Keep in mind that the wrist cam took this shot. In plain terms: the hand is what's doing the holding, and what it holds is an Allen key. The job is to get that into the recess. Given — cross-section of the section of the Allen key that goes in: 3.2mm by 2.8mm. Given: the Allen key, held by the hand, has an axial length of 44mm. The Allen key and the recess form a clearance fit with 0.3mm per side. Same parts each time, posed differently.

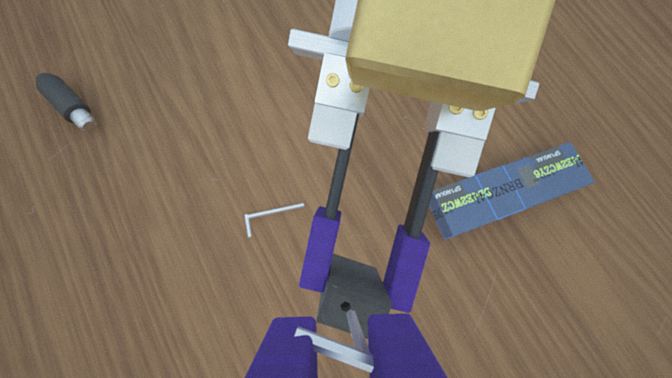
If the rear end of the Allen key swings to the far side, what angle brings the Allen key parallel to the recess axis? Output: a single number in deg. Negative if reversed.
11.1

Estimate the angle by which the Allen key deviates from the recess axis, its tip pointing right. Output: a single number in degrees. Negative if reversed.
-2.4

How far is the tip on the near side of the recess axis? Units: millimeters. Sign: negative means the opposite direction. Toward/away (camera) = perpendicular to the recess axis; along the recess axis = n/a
-0.6
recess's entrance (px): (345,306)

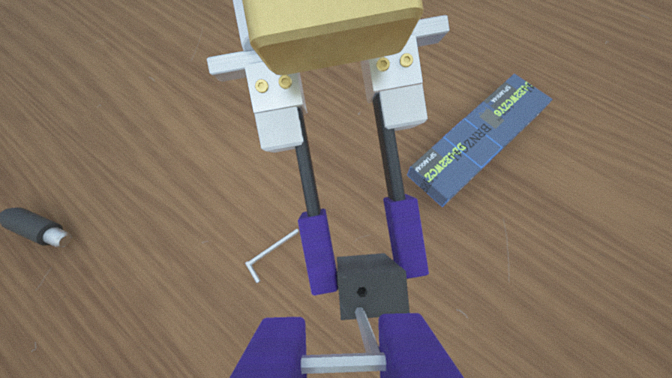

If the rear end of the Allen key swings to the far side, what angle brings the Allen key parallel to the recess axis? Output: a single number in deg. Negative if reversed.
4.4

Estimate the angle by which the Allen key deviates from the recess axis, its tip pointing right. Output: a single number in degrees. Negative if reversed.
-1.4

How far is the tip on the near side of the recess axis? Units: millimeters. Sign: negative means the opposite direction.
-5.8
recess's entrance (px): (362,292)

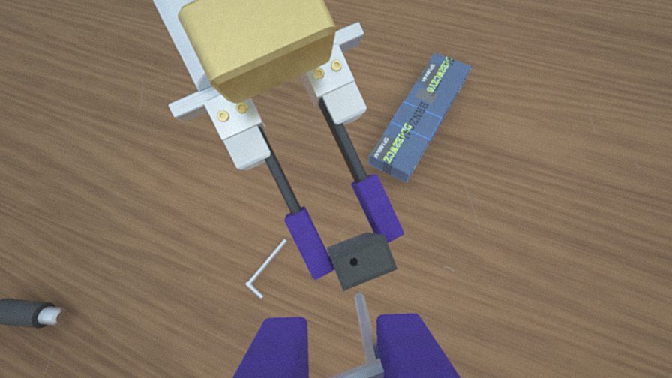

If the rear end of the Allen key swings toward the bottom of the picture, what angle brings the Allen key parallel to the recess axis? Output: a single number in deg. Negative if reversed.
-6.3

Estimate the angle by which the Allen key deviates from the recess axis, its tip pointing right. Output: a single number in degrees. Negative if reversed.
3.6

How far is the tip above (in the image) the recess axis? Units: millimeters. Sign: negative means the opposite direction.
-9.1
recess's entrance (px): (354,262)

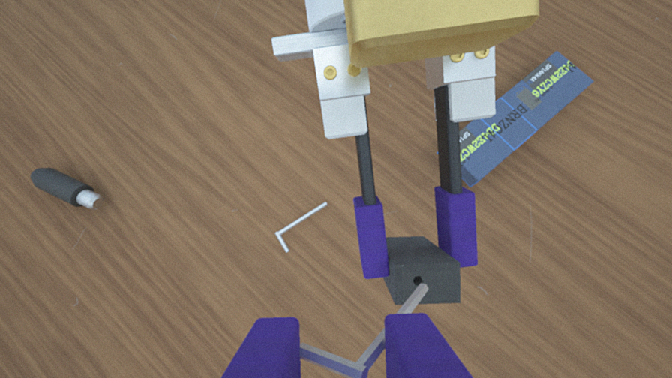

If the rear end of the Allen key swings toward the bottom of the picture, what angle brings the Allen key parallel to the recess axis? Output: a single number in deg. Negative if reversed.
-5.9

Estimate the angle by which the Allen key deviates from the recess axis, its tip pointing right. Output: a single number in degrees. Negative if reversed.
33.1

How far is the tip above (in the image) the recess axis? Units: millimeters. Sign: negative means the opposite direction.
2.1
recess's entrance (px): (418,280)

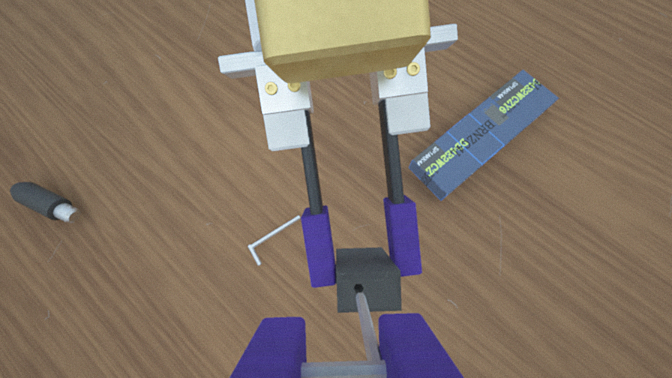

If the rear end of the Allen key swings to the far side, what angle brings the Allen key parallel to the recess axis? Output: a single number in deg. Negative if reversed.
0.0

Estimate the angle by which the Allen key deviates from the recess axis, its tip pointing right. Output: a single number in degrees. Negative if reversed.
0.0

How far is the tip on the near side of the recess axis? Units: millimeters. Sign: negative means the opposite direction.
0.0
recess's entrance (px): (358,288)

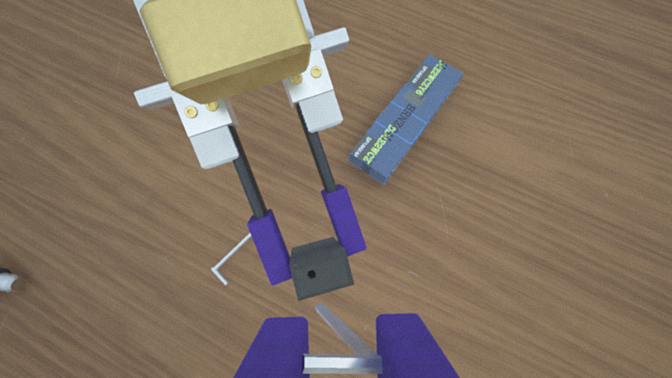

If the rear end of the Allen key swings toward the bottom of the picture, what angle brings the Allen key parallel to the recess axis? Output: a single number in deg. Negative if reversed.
3.2

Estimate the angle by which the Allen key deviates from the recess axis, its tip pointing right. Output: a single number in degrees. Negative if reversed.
-11.3

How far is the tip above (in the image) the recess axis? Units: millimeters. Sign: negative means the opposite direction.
-5.7
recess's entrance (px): (311,274)

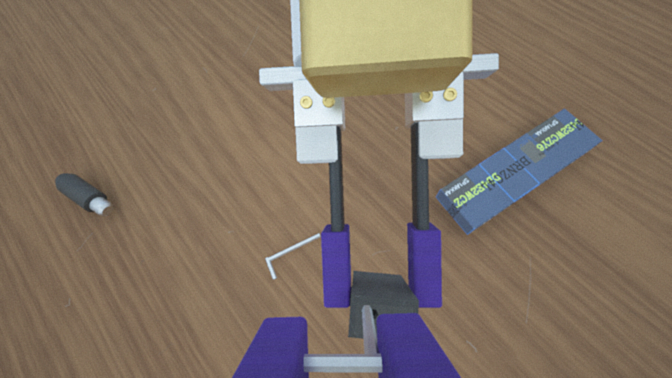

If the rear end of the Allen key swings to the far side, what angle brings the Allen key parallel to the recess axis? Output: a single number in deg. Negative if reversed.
2.7

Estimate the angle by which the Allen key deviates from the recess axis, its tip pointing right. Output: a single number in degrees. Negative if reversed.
-0.6

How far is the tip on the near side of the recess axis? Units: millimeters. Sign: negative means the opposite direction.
2.8
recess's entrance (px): (372,314)
